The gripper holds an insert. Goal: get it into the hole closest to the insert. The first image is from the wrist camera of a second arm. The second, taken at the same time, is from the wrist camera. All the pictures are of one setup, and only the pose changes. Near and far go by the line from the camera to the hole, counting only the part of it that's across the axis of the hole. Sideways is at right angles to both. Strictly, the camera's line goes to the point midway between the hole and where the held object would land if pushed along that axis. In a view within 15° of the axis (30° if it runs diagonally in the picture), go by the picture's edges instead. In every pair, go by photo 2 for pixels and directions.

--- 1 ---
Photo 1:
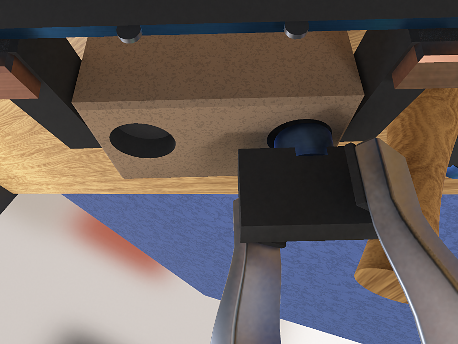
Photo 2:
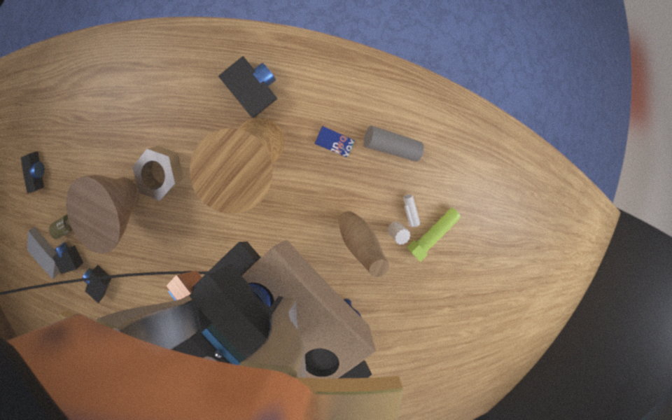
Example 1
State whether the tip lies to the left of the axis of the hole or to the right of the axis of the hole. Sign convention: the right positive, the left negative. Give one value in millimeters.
-0.7
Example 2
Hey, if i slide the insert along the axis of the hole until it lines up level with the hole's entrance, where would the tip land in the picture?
(254, 299)
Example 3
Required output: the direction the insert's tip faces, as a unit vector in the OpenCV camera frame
[0.00, 0.00, 1.00]

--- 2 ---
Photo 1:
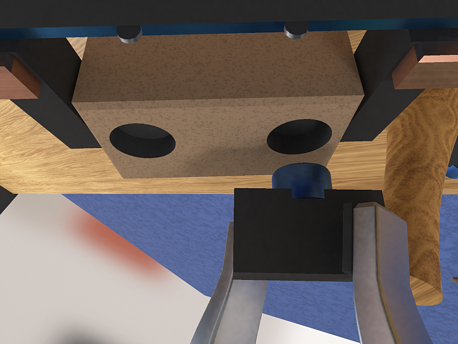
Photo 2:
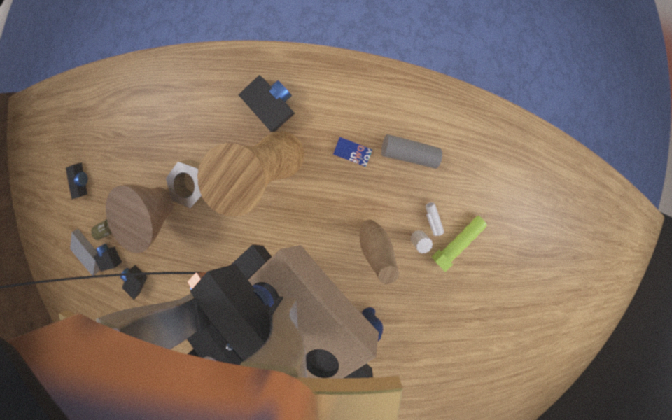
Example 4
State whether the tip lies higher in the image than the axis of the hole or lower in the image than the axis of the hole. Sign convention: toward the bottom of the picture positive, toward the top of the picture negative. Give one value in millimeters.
-0.5
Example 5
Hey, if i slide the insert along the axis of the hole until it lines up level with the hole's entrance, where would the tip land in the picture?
(268, 295)
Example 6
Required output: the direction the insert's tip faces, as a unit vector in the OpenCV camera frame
[0.13, 0.05, 0.99]

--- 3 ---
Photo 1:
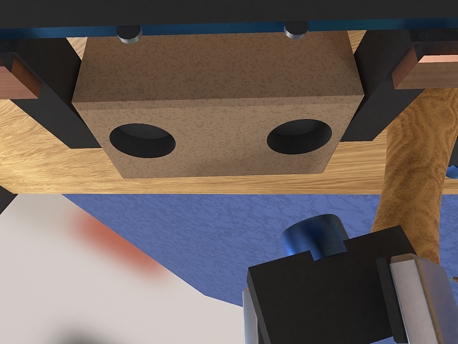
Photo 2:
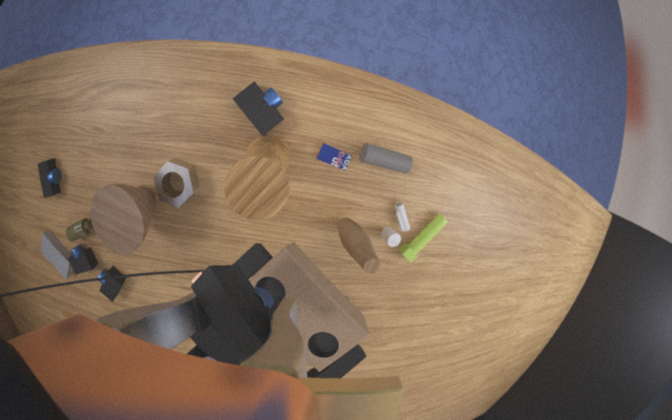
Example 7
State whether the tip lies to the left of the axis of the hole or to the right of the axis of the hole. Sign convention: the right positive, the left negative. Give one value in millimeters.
+2.3
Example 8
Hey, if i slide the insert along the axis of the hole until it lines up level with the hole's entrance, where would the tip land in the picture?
(273, 289)
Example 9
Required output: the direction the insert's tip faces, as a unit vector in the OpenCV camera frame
[0.19, 0.16, 0.97]
